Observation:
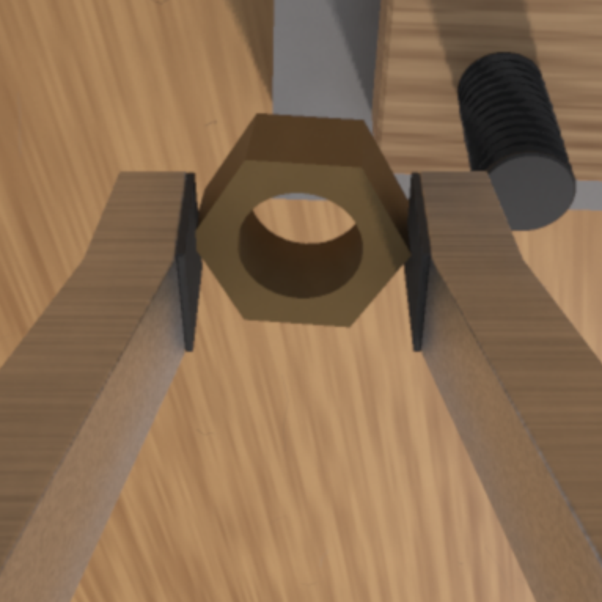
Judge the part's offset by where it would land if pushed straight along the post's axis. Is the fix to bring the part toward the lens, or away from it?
Away from the lens, 12.8 mm.
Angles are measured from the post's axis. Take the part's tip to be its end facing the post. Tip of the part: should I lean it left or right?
Left.
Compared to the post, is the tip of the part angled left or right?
Right.
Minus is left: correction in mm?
32.5 mm
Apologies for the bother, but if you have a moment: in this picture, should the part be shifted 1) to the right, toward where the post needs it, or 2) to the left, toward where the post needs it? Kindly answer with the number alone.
1
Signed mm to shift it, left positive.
-32.5 mm
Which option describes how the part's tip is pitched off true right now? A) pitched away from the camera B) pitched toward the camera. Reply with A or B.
A
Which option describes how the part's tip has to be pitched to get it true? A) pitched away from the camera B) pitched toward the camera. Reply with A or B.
B
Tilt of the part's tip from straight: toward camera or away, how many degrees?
Away, 6°
